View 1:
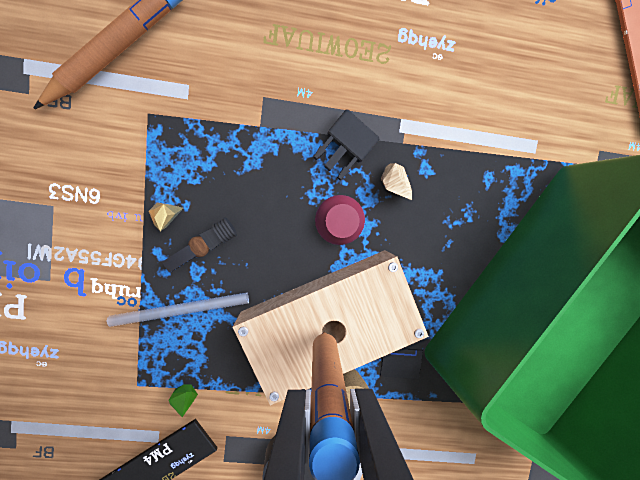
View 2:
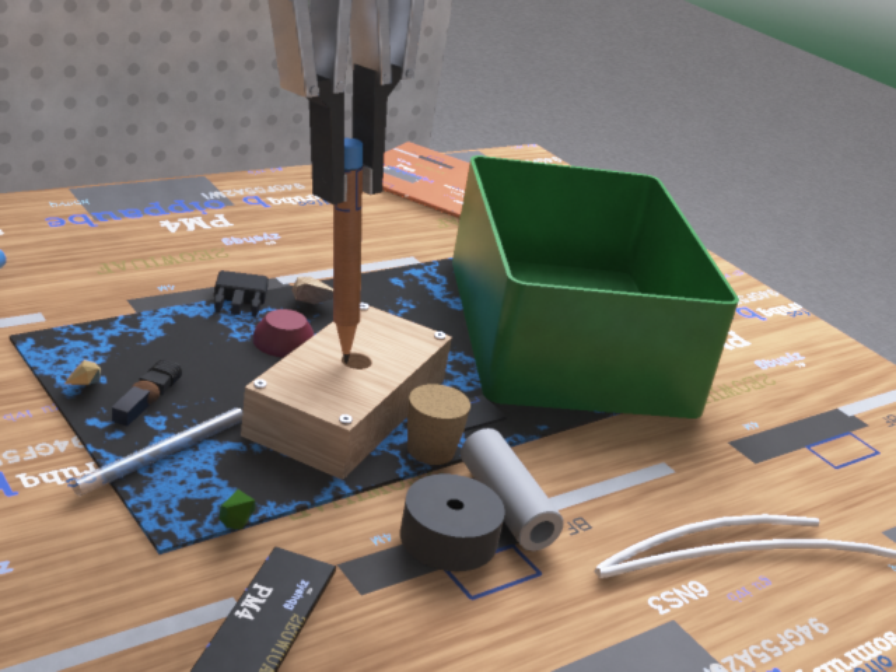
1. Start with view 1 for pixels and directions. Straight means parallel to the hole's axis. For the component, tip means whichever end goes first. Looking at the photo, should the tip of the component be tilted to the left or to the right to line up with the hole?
To the left.
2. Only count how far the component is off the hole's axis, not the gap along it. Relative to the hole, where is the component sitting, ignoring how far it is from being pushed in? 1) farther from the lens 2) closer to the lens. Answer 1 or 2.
2
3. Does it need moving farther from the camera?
Yes.
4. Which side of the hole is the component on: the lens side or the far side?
the lens side
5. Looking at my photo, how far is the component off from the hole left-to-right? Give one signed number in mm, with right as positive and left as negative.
-6.6 mm
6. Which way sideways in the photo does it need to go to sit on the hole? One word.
right
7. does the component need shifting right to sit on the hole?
yes
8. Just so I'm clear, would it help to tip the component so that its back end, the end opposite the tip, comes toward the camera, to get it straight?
No
